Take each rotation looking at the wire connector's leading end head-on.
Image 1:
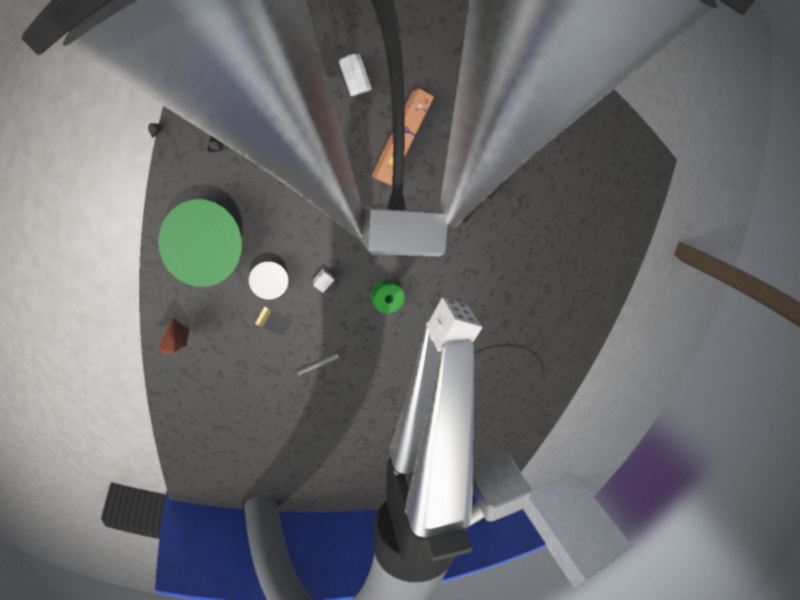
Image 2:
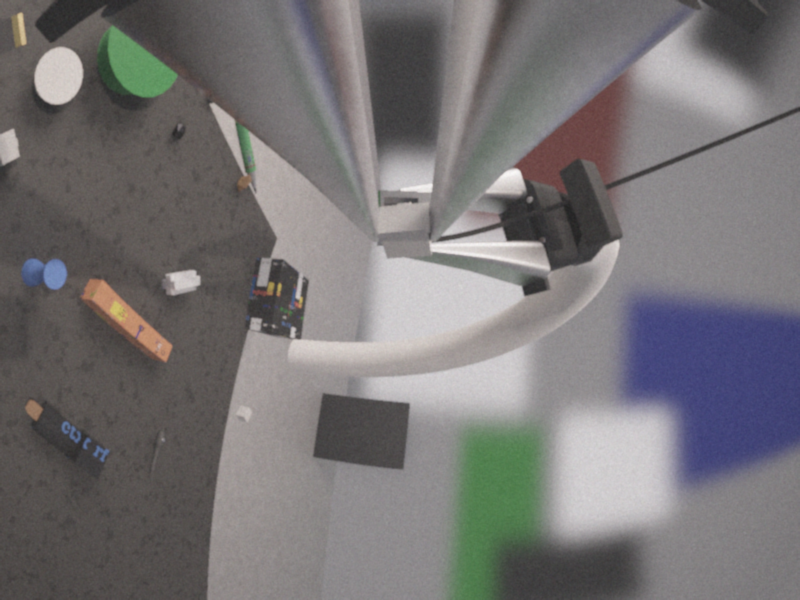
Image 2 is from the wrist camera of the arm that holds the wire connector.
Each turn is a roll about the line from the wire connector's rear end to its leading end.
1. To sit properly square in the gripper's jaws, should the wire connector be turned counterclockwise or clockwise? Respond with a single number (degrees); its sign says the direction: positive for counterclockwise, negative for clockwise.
-2
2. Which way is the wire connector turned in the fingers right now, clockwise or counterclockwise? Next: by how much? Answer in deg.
Counterclockwise, 2°
